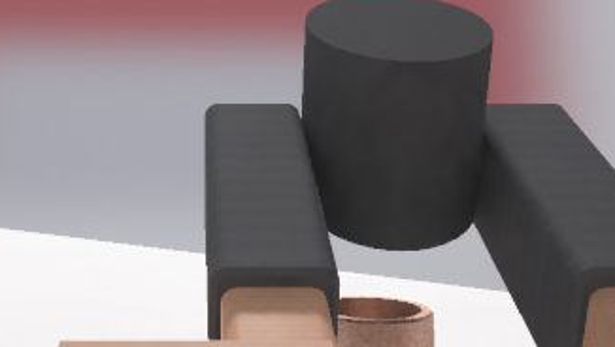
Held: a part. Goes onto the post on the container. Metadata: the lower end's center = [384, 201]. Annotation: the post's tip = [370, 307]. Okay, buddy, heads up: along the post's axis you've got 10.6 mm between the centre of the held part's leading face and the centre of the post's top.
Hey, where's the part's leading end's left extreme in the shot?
[298, 193]

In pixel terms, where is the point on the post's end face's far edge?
[370, 295]

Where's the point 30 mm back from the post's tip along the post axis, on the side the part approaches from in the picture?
[362, 16]

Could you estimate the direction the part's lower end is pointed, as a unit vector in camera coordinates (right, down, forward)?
[0.00, 0.95, 0.30]

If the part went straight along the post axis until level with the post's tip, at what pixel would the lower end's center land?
[388, 307]

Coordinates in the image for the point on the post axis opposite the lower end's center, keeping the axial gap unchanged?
[367, 201]

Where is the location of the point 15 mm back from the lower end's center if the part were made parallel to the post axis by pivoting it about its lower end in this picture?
[380, 57]

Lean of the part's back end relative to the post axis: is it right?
yes

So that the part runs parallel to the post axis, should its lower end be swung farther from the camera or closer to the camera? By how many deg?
closer, 26 degrees
